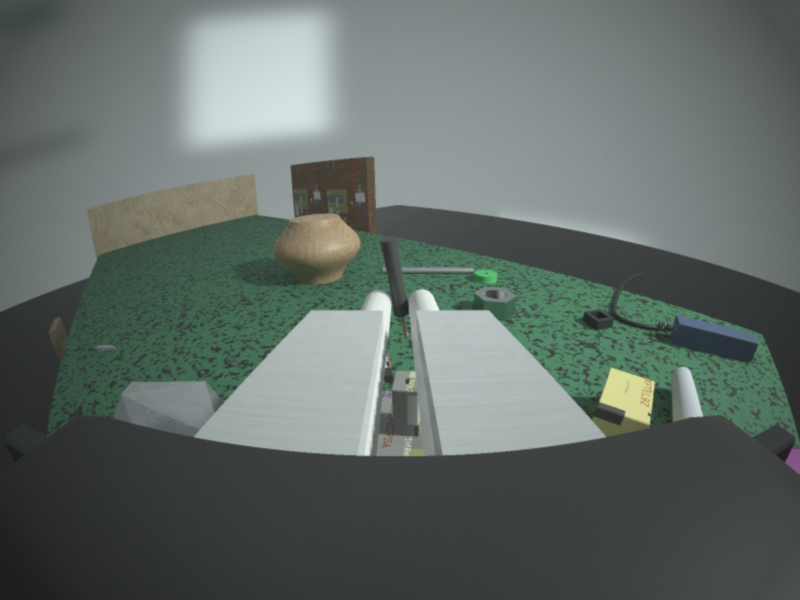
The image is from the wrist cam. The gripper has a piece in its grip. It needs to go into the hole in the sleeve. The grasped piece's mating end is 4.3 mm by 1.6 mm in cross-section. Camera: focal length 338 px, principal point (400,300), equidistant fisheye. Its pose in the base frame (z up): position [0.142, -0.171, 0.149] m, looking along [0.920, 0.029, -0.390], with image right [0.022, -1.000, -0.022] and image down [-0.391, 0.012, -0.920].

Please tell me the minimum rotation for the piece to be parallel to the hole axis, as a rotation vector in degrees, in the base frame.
[8, -1, 0]
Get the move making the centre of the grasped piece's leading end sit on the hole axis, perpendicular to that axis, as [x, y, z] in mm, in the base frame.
[-4.0, 0.0, 0.0]
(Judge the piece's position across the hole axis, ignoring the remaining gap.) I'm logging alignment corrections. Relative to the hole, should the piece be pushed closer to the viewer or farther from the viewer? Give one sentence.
It should be pushed closer to the viewer.
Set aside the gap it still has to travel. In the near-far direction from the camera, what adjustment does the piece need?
Move it nearer the camera.
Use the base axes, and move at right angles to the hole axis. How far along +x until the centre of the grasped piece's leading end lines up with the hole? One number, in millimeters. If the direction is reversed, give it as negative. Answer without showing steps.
-4
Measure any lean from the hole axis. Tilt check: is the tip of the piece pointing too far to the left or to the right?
right
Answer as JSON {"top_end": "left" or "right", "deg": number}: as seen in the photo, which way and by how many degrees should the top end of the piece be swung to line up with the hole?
{"top_end": "right", "deg": 8}
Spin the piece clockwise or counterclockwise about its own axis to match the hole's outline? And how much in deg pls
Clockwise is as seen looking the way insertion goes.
Hard to tell from this view: probably between 18° clockwise and 24° counterclockwise. I'd look again from closer, or from another side.
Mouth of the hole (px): (407,380)
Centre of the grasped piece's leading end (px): (406,337)
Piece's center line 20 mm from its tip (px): (398,294)
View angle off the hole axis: 53°
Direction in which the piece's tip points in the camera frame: [0.17, 0.92, 0.36]
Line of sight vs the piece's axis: 62°
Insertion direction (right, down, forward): [0.02, 0.92, 0.39]
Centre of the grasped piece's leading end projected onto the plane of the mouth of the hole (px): (407,375)
